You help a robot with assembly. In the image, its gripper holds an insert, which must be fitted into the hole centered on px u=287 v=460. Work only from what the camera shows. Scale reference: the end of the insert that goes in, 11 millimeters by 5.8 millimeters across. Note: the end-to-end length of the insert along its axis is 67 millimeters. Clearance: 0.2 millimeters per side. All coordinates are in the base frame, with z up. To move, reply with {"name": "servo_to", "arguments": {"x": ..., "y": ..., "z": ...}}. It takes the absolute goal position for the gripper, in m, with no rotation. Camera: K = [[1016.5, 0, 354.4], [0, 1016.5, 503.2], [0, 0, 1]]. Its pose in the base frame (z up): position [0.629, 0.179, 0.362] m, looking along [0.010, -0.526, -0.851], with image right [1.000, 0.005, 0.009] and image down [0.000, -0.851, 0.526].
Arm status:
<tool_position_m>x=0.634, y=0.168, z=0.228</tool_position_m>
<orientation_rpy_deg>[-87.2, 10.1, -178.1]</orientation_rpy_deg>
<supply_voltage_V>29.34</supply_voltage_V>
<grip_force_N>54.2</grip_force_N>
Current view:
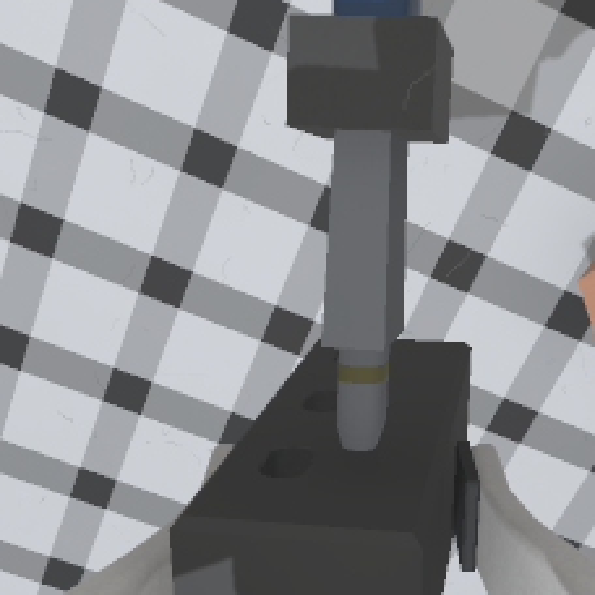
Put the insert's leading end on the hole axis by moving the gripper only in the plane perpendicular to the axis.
{"name": "servo_to", "arguments": {"x": 0.624, "y": 0.168, "z": 0.226}}
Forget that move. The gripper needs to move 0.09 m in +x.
{"name": "servo_to", "arguments": {"x": 0.724, "y": 0.168, "z": 0.228}}
